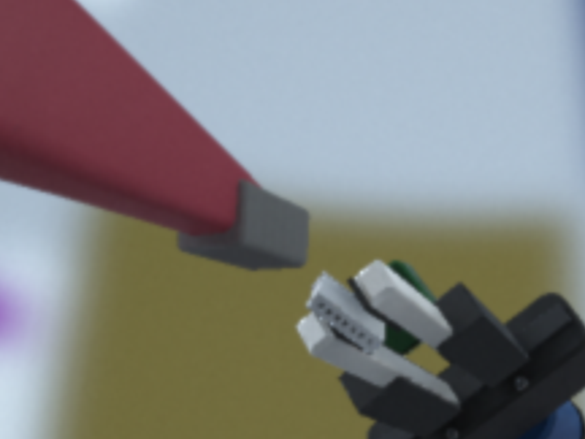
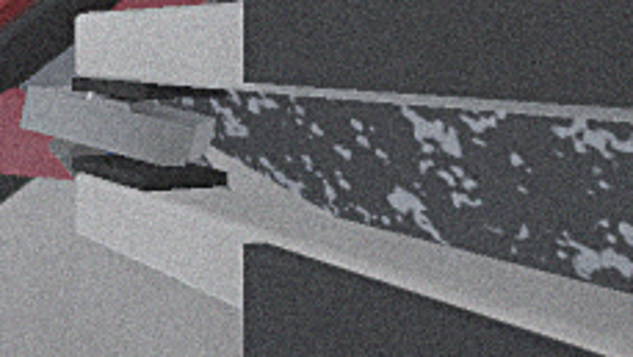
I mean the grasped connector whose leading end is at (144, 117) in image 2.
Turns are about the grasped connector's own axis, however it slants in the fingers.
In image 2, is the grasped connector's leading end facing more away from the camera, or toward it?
away
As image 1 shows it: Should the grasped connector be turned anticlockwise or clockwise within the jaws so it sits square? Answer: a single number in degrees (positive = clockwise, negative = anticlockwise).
13
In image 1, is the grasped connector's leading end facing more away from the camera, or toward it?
toward
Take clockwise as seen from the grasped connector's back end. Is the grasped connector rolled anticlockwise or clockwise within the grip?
clockwise
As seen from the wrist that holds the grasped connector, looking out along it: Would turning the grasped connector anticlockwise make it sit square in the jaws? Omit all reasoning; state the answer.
yes
